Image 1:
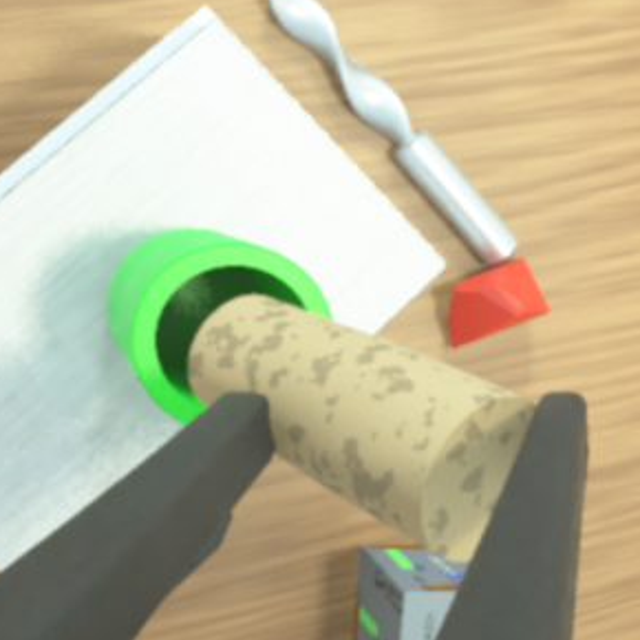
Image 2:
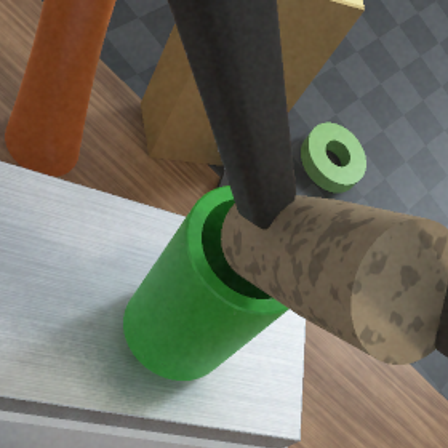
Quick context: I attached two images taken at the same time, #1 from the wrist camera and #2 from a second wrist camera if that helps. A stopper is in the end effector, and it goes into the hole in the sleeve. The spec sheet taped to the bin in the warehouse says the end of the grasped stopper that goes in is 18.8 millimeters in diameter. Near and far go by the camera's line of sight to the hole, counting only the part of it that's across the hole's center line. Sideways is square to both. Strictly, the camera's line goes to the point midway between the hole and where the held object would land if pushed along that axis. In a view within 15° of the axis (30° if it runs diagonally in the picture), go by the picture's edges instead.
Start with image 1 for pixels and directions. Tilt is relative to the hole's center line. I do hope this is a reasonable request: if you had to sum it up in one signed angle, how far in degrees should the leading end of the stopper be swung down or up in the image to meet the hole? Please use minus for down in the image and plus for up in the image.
-15°
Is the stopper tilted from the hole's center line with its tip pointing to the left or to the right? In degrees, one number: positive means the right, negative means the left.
-29
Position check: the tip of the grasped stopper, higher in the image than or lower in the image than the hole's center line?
Lower
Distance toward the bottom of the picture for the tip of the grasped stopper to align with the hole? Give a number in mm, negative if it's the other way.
-1.1
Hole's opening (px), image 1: (236, 339)
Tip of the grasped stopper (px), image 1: (242, 353)
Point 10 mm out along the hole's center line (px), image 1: (246, 348)
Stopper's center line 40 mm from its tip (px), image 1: (469, 469)
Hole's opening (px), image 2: (253, 248)
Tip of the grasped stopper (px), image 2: (262, 237)
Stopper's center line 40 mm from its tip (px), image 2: (398, 289)
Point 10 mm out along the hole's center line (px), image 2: (274, 225)
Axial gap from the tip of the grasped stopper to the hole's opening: 6.2 mm
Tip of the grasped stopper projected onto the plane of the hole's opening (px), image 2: (249, 251)
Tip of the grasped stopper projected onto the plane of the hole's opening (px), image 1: (235, 348)
